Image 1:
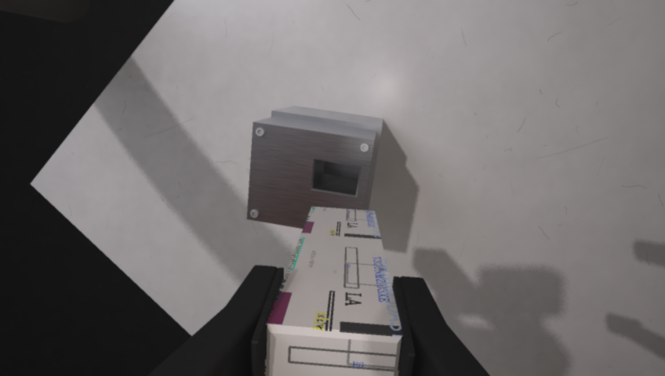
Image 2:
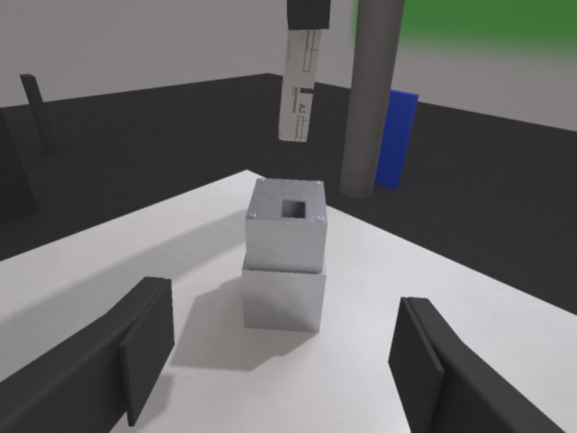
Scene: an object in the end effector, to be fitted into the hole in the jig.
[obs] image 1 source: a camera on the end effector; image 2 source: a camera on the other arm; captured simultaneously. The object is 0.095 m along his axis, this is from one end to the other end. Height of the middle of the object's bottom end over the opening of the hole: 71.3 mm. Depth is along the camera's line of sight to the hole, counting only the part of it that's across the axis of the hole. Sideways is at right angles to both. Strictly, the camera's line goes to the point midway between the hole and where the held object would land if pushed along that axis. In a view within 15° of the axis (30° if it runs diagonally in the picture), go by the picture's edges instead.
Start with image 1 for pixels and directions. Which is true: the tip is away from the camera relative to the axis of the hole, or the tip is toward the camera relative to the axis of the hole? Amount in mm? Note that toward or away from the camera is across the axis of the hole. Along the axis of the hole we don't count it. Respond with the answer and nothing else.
Away, 1.0 mm
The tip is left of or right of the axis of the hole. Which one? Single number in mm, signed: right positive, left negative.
13.7
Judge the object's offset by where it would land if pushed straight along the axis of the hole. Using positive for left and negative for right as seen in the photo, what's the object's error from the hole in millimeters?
-13.7 mm
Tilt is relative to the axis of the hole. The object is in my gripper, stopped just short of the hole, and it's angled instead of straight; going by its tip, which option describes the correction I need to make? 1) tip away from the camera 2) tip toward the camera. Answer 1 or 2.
2
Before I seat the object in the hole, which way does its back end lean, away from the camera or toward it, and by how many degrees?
Toward the camera, by 5 degrees.
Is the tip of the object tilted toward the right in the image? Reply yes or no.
no
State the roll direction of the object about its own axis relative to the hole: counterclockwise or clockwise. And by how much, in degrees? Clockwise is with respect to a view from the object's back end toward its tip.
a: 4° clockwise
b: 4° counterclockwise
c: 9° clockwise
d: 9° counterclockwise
b
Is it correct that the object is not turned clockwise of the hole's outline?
Yes
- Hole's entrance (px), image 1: (335, 178)
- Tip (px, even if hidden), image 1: (341, 227)
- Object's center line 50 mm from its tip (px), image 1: (338, 277)
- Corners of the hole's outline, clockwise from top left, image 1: (315, 160), (359, 166), (355, 195), (311, 188)
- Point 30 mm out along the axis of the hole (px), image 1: (328, 190)
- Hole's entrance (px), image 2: (293, 208)
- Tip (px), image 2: (292, 133)
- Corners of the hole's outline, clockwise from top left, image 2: (283, 199), (305, 201), (305, 218), (281, 216)
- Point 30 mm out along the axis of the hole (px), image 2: (295, 177)
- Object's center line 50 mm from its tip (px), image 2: (299, 61)
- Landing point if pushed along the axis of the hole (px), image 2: (288, 216)
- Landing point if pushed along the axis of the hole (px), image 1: (354, 187)
